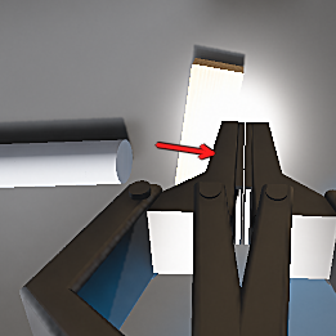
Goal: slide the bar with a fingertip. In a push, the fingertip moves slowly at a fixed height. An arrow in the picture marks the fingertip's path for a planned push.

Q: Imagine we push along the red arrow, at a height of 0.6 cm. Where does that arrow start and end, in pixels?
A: From (158, 144) to (211, 153)

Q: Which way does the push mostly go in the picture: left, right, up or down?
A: right

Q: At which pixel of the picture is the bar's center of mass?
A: (207, 132)

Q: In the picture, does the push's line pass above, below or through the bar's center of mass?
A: Below it

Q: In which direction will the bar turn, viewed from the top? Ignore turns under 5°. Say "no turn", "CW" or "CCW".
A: CCW
